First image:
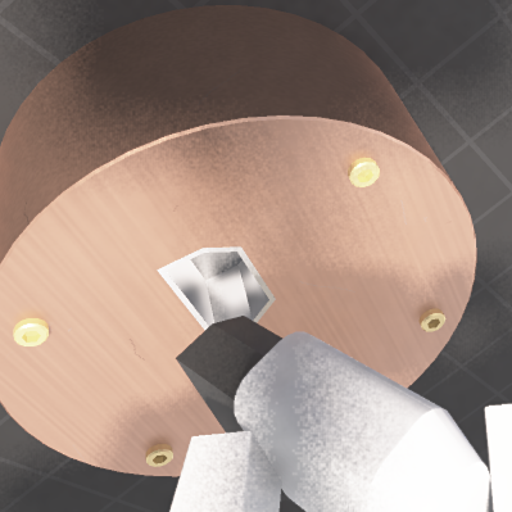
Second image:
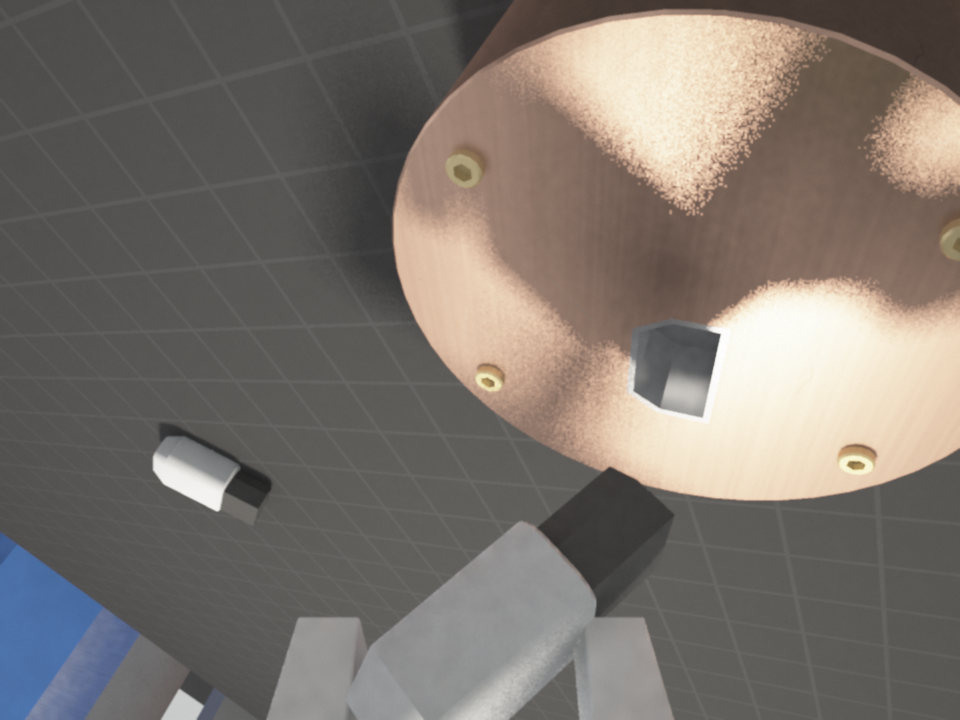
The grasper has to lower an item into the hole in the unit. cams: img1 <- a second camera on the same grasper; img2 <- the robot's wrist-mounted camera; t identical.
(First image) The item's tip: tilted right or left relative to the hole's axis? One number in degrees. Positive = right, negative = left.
-28

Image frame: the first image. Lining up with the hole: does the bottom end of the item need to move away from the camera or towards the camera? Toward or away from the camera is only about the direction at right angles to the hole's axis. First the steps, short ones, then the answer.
The first image: tip at (233, 372), hole at (223, 291)
The second image: tip at (636, 513), hole at (673, 370)
Let g be the gap along the axis, d the offset away from the first image's camera, and s the offset to the right in the first image
s ≈ -1.4 mm
In the first image it looks 12.2 mm out along the axis: 0.72 g + 0.7 d = 12.2
In the second image it looks 21.4 mm out along the axis: 0.75 g - 0.64 d - 0.15 s = 21.4
Solving: g = 23.0 mm, d = -6.2 mm
Answer: away

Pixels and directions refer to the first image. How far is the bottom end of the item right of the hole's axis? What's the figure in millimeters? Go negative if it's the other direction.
-1.4

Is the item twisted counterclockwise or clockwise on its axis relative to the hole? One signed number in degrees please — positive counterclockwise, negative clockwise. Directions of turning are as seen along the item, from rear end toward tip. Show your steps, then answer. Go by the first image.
Across its tip, its midline runs from (204, 401) to (260, 345)
Matched to the hole, that would run from (205, 403) to (259, 343)
So it's rolled about 4° clockwise
Answer: -4

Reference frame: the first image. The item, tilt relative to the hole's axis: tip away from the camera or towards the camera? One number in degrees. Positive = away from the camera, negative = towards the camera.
+14

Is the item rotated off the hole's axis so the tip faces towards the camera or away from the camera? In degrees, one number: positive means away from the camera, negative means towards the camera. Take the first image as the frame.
+14

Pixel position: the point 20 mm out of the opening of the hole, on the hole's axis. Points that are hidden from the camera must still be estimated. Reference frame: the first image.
(244, 379)

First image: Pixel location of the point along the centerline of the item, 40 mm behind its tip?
(431, 506)

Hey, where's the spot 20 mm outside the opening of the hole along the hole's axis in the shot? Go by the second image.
(646, 474)

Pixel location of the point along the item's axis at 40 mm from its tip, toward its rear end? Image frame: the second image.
(418, 708)

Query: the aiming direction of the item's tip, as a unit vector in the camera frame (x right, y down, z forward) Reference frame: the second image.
[0.77, -0.56, 0.31]

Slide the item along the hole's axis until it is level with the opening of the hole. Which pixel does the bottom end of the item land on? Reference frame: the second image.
(667, 394)

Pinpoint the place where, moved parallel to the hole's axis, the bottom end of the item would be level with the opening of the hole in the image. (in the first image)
(209, 268)
